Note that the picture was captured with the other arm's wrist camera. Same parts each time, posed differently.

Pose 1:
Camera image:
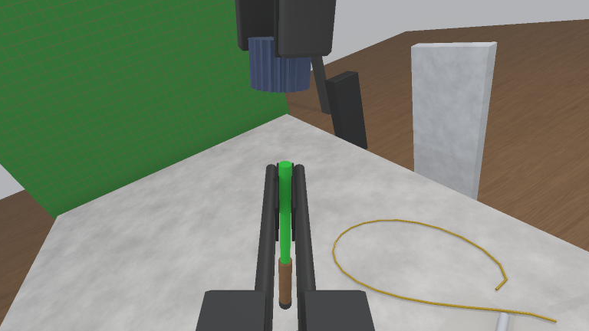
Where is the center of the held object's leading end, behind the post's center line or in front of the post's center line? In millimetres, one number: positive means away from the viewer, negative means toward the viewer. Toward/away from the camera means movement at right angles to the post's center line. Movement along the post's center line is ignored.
+4.9
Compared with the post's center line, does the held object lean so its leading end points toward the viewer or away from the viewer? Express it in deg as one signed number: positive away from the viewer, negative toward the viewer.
-5
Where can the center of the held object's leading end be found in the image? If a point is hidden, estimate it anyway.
(280, 86)
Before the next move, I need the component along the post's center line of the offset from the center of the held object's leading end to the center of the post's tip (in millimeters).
28.2 mm

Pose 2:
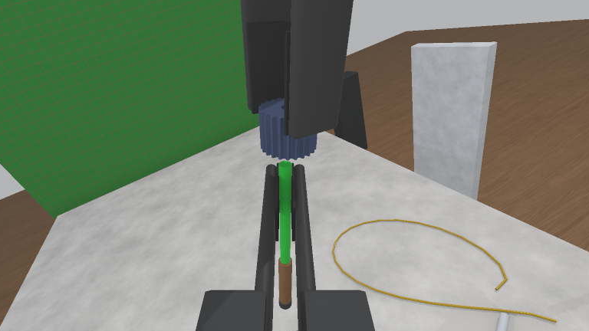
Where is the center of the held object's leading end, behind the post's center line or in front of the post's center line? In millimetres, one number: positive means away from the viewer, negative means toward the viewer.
-1.9
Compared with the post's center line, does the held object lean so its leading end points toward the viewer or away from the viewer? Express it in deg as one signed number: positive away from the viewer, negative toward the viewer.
0
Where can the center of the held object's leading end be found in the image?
(288, 146)
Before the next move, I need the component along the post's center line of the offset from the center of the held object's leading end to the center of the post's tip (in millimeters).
8.8 mm
